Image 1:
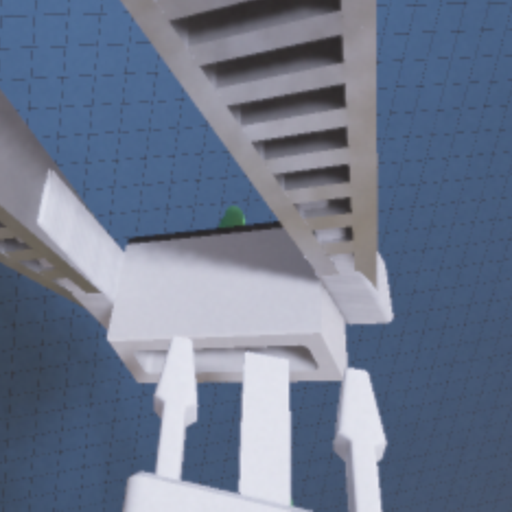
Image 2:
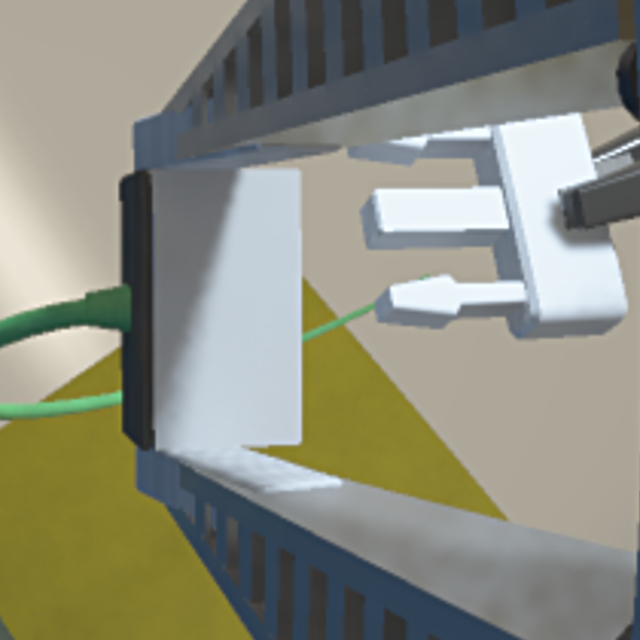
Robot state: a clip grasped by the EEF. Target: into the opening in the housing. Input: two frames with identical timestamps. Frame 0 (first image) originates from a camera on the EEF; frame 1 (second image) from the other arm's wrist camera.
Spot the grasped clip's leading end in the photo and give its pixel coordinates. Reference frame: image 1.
(265, 365)

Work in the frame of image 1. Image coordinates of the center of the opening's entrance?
(221, 360)

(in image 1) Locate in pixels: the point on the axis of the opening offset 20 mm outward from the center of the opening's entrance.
(211, 481)

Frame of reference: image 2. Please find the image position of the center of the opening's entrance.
(288, 305)

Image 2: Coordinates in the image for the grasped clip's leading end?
(368, 219)

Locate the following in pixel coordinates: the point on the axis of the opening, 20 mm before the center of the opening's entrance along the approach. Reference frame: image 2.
(413, 302)

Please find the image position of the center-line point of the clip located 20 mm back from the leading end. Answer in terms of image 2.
(495, 217)

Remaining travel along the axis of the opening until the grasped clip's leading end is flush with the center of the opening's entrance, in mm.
8.5 mm

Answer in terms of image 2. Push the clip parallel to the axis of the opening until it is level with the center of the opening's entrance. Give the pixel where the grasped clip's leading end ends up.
(311, 220)

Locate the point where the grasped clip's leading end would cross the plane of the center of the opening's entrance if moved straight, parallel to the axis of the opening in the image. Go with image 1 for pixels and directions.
(266, 315)

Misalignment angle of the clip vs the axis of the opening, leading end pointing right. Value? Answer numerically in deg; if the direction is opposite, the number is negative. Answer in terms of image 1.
-1

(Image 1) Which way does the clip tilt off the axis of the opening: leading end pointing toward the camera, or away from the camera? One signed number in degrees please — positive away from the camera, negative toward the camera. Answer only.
0

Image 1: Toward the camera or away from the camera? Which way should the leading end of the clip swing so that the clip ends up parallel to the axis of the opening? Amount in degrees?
0°

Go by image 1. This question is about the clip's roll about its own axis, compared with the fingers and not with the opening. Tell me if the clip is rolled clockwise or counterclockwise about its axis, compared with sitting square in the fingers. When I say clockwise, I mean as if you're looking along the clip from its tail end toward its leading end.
Clockwise

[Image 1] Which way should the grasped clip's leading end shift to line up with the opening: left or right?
Left

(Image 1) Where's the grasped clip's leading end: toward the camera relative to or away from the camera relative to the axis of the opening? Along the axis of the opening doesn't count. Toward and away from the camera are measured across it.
Toward

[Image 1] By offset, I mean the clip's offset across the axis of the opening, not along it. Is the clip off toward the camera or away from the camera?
toward the camera

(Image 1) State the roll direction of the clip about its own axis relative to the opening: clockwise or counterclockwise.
Clockwise

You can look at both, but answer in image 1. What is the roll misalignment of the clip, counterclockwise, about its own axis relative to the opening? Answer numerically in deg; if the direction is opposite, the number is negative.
-23

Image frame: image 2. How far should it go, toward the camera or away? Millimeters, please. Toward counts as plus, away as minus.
-11.8 mm

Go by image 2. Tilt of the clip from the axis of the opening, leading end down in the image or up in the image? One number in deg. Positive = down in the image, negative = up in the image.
1
